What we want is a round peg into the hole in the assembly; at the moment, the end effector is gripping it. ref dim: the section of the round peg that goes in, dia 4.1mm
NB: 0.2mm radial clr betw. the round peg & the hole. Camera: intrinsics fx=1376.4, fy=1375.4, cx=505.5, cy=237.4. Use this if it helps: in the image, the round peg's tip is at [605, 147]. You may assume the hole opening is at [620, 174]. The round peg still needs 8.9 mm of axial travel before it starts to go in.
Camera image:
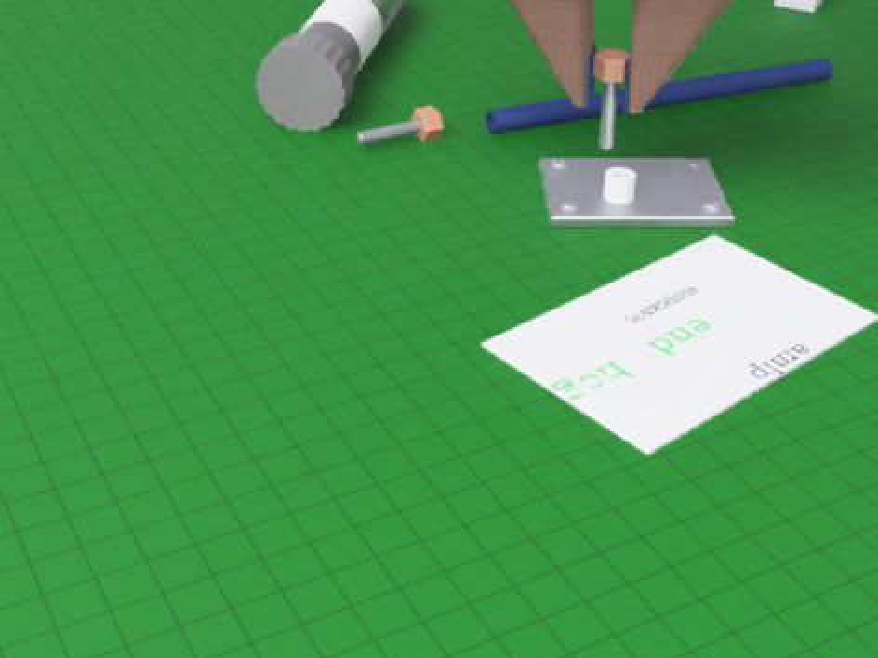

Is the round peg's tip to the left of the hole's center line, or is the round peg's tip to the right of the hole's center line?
Left

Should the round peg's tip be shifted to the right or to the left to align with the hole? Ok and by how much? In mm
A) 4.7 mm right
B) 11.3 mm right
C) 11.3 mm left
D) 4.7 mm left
A

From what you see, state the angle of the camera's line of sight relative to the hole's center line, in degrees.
64°

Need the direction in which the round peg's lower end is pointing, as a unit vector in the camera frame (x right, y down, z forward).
[-0.04, 0.87, 0.49]

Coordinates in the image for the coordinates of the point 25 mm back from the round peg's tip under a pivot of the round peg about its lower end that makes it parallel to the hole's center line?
[612, 63]

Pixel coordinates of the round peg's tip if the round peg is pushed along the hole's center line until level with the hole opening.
[603, 175]

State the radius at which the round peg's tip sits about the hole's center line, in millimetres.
5.0 mm
